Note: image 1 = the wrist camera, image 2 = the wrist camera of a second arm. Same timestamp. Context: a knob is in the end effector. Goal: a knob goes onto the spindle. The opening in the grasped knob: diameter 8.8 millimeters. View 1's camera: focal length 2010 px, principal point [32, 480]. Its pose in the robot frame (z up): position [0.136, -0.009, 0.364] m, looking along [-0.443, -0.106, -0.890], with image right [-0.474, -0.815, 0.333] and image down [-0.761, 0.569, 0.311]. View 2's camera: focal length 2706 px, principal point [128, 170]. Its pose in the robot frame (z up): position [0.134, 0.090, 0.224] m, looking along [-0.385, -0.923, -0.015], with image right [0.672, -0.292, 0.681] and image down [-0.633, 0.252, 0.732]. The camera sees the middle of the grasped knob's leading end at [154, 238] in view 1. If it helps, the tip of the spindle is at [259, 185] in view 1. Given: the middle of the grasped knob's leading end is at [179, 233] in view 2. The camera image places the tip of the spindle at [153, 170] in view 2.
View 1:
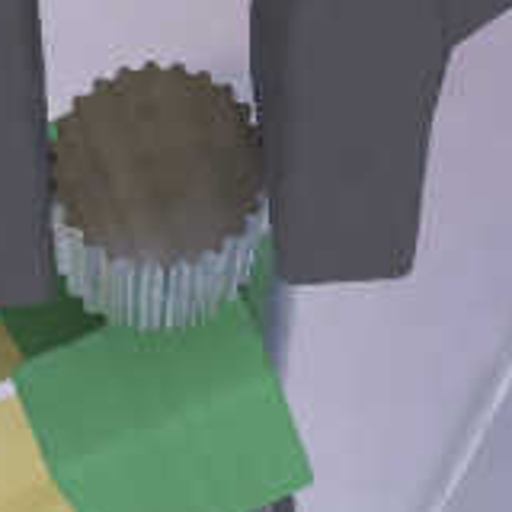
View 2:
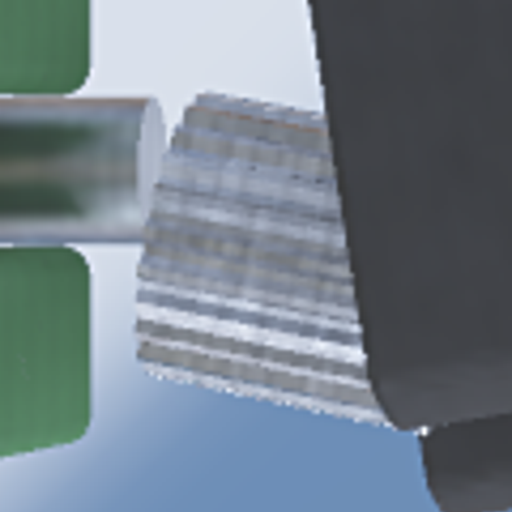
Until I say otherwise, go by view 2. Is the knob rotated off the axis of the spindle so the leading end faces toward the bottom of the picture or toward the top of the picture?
Up

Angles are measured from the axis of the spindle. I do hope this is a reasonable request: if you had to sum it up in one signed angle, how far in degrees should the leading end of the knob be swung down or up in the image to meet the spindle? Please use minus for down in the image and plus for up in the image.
-11°

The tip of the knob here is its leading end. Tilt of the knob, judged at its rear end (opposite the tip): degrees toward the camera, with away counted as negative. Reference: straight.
3°

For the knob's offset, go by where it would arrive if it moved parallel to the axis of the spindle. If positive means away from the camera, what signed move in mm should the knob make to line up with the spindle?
+10 mm

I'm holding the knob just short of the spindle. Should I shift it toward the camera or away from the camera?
I should shift it away from the camera.
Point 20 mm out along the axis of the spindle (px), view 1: [273, 29]
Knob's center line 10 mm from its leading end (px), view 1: [156, 190]
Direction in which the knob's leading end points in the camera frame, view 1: [0.04, 0.22, 0.97]
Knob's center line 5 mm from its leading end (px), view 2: [270, 251]
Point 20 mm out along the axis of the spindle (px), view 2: [507, 170]
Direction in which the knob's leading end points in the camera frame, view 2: [-0.95, -0.19, 0.26]
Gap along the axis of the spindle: 3 mm
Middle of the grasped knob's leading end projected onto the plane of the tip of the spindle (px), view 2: [115, 232]
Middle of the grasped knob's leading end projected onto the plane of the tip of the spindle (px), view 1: [154, 261]

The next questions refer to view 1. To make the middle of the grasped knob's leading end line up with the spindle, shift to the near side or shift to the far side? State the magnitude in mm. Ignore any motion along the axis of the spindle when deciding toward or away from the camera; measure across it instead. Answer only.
Far side, 7 mm

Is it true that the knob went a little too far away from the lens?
No
